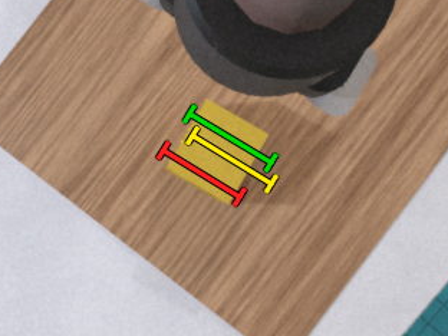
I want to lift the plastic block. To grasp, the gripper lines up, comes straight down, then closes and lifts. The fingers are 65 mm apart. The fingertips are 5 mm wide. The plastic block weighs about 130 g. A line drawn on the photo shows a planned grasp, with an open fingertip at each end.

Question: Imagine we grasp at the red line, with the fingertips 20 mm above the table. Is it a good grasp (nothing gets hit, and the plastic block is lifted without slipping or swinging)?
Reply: Yes.
